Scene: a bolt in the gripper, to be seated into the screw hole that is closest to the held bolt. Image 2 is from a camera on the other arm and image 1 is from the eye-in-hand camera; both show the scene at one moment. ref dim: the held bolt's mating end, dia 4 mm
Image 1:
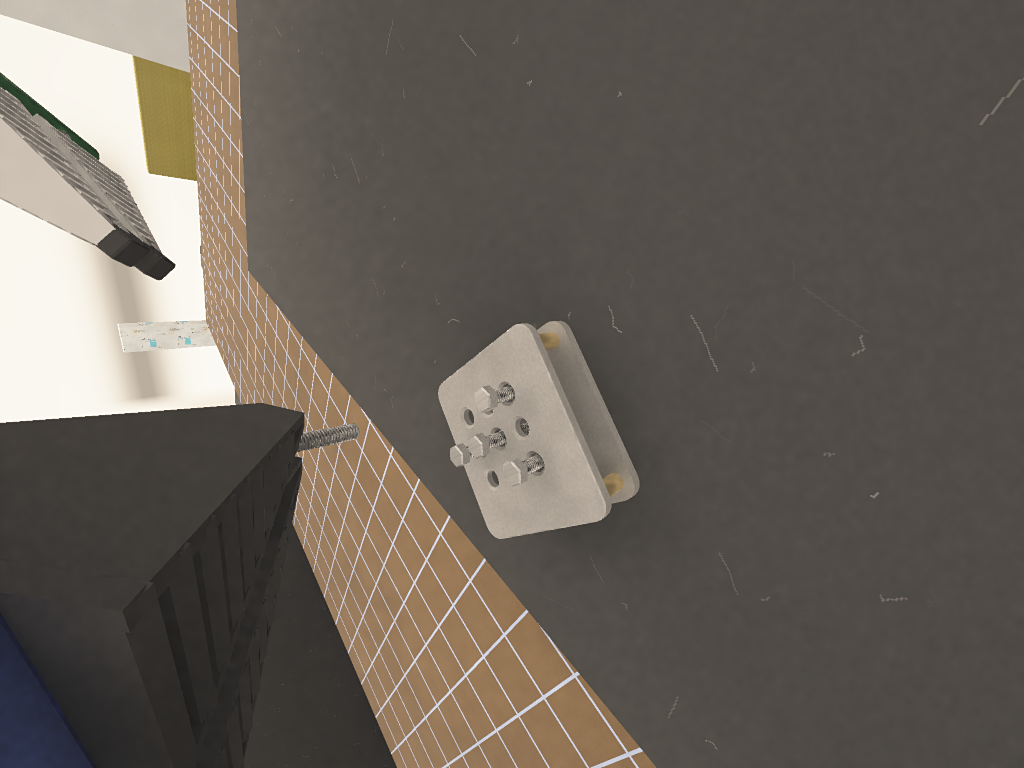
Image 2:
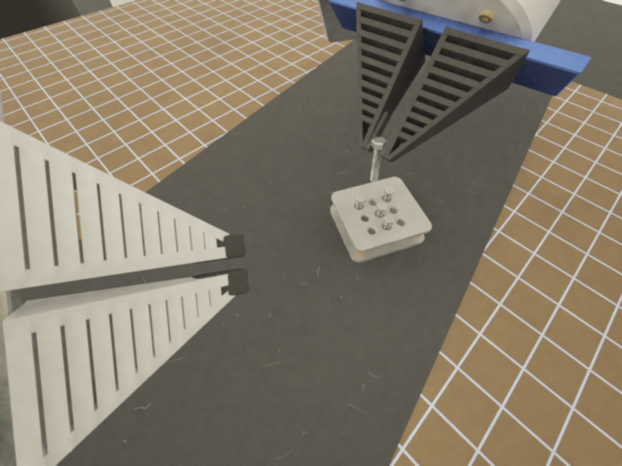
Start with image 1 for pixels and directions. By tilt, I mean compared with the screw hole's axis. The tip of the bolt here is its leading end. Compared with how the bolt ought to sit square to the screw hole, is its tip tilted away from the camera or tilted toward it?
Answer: Away from the camera
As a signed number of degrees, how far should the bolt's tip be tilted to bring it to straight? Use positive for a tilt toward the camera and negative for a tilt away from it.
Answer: +9°
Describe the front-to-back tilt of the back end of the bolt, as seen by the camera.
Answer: Leaning toward the camera
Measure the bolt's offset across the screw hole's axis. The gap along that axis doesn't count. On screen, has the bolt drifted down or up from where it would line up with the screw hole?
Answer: Up
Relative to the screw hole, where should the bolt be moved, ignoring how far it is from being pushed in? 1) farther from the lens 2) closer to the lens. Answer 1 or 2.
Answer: 2
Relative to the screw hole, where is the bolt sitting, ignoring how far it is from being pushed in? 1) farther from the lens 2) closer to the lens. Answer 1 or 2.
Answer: 1
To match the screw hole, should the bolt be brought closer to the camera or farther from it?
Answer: Closer
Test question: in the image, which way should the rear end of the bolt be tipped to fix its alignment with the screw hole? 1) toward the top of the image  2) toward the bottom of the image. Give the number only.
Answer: 2
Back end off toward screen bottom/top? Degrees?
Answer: Toward screen top, 3°
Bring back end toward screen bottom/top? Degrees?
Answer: Toward screen bottom, 3°
